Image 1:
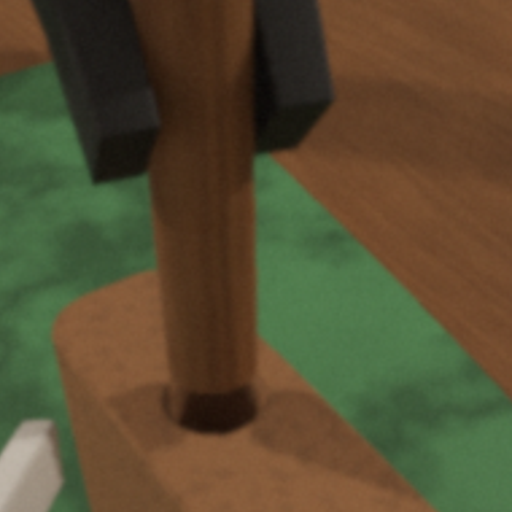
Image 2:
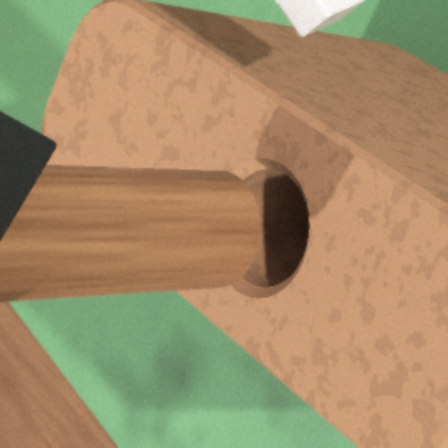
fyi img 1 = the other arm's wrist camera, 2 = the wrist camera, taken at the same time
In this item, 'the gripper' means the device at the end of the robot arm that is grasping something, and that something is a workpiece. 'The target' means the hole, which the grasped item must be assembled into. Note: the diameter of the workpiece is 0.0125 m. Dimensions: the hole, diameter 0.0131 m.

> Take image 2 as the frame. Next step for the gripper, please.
It's lined up and straight, so guide it straight in.
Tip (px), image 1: (212, 362)
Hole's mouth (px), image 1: (215, 396)
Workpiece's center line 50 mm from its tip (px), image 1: (192, 11)
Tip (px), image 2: (218, 228)
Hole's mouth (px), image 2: (258, 227)
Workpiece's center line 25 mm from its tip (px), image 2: (23, 231)
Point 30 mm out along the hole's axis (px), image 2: (35, 228)
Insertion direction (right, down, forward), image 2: [0.59, 0.16, 0.79]
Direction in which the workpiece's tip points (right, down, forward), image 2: [0.59, 0.15, 0.79]
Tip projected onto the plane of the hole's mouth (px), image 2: (259, 228)
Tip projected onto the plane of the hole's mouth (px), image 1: (215, 396)
